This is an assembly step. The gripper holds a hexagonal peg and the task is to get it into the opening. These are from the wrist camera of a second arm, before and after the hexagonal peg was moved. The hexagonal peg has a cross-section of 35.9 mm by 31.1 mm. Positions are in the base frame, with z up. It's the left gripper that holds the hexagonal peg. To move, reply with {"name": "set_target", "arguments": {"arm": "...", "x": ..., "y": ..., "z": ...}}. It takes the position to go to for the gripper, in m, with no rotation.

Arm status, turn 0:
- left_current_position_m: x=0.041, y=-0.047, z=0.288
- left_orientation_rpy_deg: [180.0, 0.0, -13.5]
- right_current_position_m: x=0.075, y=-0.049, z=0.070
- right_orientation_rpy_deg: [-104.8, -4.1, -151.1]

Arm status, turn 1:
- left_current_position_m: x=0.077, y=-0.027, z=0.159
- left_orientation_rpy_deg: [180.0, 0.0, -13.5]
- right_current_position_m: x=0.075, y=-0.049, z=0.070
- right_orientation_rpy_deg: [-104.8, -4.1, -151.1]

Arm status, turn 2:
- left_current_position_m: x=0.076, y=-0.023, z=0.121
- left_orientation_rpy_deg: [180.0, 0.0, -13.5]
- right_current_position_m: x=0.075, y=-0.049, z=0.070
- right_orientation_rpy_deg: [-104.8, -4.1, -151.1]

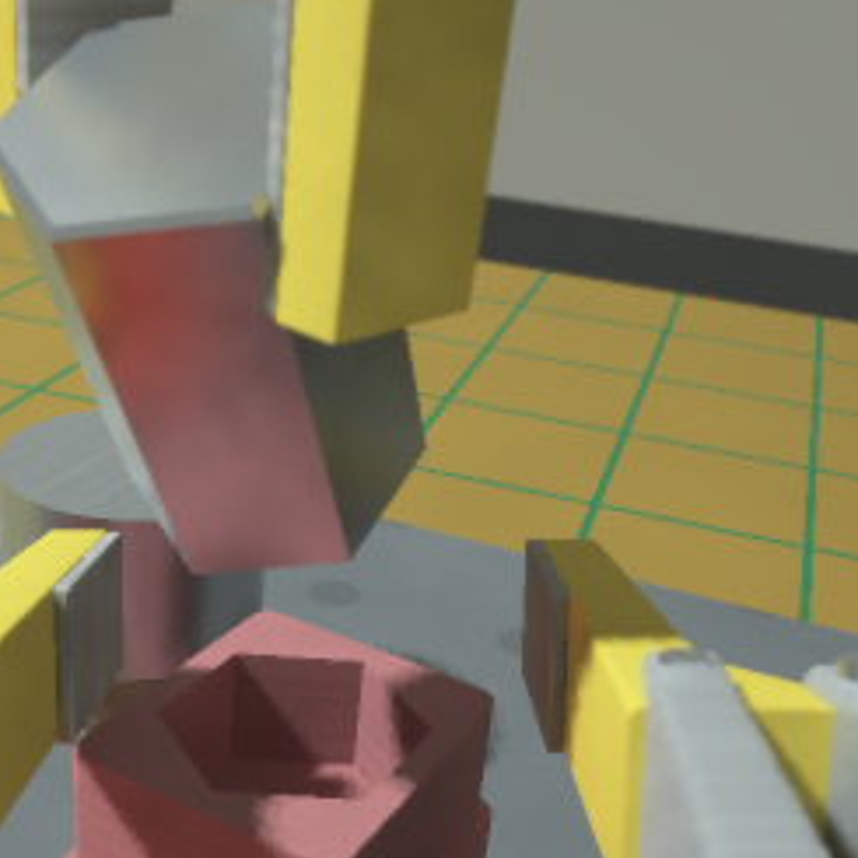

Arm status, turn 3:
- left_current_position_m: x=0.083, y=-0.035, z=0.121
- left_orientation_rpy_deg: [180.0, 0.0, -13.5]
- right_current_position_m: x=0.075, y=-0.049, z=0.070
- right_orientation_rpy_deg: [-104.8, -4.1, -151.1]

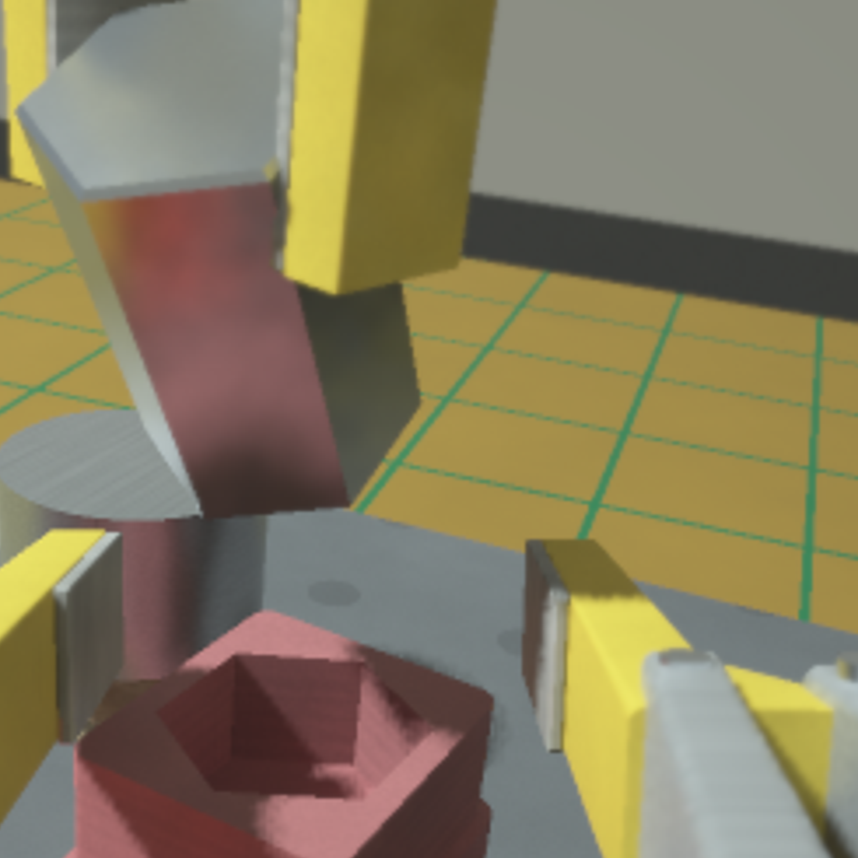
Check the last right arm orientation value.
[-104.8, -4.1, -151.1]
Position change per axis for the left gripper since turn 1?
x=0.006, y=-0.008, z=-0.038
